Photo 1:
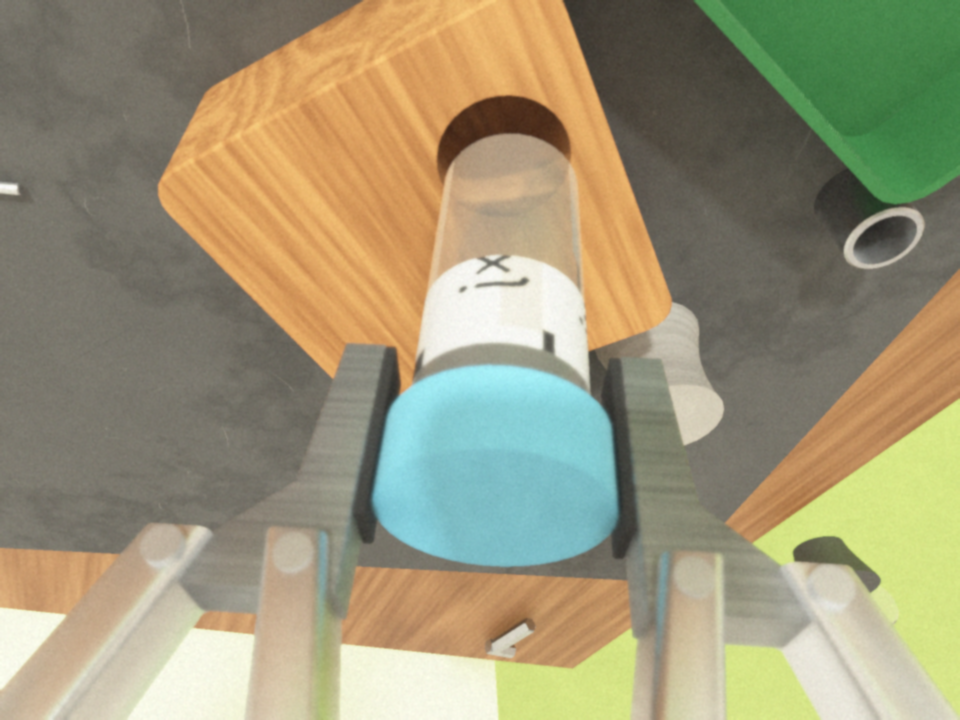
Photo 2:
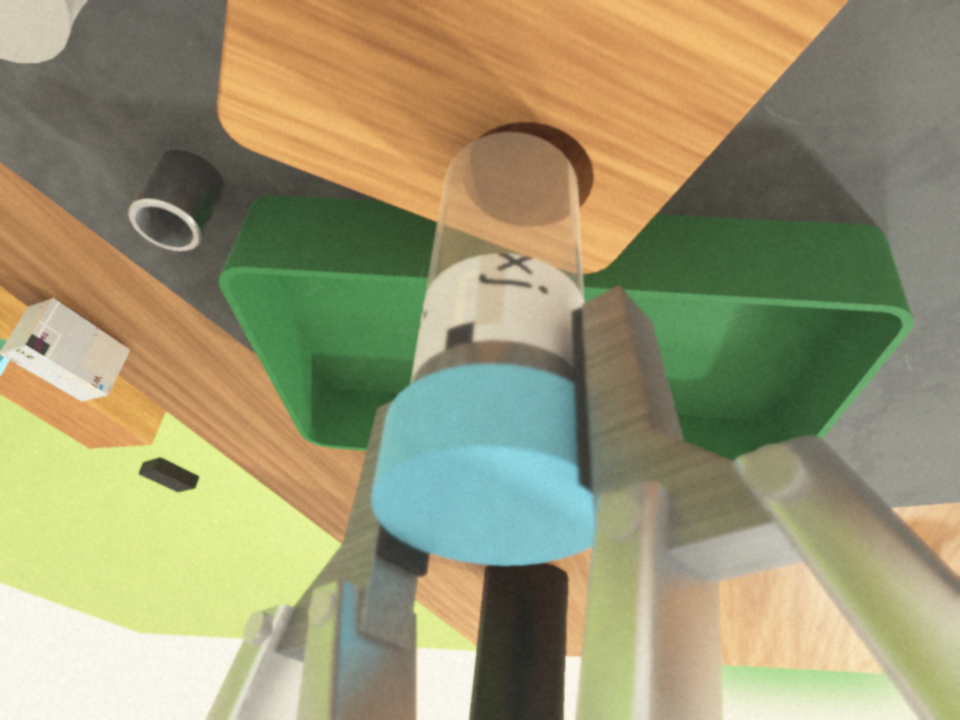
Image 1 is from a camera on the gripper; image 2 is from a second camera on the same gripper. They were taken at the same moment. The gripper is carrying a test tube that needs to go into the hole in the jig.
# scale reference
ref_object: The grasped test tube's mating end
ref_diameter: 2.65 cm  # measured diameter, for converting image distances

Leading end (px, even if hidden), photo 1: (510, 191)
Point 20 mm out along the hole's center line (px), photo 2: (519, 249)
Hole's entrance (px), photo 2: (527, 178)
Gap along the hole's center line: 6 mm
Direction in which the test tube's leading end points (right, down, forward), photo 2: [0.06, -0.76, 0.65]
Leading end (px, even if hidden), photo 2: (510, 189)

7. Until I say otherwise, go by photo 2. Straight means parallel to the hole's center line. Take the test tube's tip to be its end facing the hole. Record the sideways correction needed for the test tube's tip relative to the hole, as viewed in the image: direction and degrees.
Right, 3°

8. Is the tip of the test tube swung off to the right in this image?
No.
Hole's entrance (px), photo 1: (503, 160)
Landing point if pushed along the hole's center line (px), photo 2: (512, 170)

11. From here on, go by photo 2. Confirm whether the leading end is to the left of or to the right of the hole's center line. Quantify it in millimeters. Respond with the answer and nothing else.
Left, 3 mm

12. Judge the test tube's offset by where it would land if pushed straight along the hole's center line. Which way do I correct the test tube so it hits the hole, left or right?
right

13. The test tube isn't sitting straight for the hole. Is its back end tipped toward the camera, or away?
Toward

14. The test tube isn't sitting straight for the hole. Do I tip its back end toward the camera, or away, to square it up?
Away
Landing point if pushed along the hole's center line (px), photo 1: (508, 175)
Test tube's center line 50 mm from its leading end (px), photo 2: (499, 387)
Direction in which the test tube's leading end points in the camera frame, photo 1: [0.06, -0.76, 0.65]
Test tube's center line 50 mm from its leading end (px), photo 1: (500, 389)
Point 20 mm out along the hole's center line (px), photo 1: (511, 218)

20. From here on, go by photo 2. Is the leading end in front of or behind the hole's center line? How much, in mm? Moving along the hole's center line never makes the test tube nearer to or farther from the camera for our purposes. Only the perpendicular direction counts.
In front, 2 mm

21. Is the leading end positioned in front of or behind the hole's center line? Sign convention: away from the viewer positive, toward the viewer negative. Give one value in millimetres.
-2

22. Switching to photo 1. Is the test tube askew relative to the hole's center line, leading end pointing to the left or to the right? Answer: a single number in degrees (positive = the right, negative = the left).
+7

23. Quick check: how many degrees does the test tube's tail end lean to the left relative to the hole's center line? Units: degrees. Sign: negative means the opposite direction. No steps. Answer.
+7

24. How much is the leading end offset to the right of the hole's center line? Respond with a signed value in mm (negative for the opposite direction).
+1
